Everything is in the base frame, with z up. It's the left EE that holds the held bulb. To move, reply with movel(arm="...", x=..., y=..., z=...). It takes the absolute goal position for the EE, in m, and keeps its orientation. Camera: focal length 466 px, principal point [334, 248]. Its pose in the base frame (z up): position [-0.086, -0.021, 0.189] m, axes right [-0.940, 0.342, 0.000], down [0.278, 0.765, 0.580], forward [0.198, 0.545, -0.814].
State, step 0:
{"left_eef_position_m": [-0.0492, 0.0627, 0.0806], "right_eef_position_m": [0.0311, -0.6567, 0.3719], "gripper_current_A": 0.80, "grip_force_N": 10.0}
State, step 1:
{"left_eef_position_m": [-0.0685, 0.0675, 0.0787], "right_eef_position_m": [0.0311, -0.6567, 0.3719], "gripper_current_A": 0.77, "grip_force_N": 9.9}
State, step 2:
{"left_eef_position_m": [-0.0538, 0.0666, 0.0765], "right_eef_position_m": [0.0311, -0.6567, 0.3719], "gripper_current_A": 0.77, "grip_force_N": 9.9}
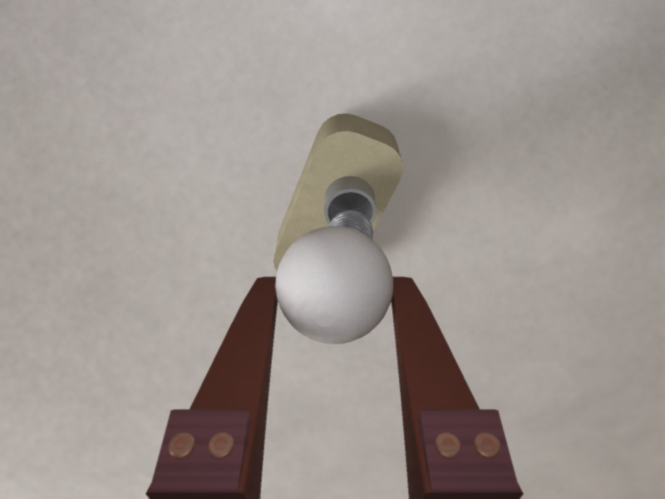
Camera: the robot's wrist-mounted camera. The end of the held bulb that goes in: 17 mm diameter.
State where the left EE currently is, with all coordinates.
[-0.0538, 0.0666, 0.0765]
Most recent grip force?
9.9 N
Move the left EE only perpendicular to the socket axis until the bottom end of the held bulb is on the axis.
movel(arm="left", x=-0.0538, y=0.0666, z=0.0765)
